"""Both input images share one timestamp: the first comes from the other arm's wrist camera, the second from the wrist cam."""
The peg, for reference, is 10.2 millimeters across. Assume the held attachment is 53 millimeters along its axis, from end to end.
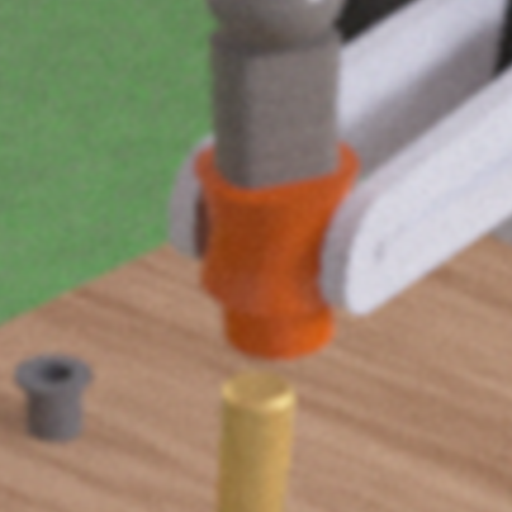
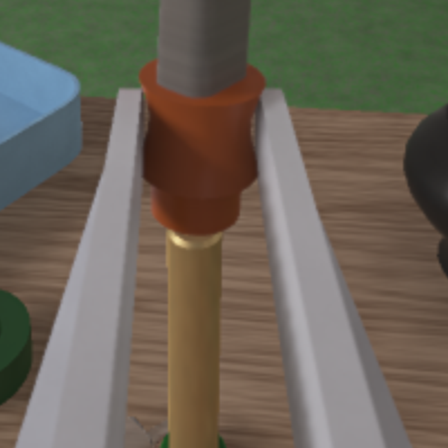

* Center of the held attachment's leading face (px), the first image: [278, 331]
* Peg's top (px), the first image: [259, 386]
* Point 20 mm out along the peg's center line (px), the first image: [269, 254]
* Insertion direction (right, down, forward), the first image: [-0.06, 0.79, 0.62]
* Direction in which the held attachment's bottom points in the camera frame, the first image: [0.04, 0.75, 0.66]
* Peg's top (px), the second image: [194, 225]
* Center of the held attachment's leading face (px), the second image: [195, 209]
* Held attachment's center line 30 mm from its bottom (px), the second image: [203, 48]
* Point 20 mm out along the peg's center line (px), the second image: [195, 130]
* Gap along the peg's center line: 6.9 mm
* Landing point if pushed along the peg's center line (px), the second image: [195, 241]
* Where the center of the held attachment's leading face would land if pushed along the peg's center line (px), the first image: [274, 374]

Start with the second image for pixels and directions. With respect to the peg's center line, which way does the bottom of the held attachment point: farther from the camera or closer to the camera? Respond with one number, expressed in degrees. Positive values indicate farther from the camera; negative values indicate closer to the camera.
-6

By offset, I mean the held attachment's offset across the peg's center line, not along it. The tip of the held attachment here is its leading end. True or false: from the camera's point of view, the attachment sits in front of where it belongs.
True

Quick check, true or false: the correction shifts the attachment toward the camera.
False

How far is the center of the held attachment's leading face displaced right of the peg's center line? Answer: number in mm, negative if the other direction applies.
0.1

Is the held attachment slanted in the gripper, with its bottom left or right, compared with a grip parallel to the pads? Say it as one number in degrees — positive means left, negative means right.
3

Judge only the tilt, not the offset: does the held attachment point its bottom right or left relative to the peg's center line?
Left

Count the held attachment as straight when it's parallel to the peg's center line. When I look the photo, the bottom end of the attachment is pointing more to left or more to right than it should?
left

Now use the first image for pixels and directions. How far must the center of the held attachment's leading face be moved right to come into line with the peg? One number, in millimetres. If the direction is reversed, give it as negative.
-2.0

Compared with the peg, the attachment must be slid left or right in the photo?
Left
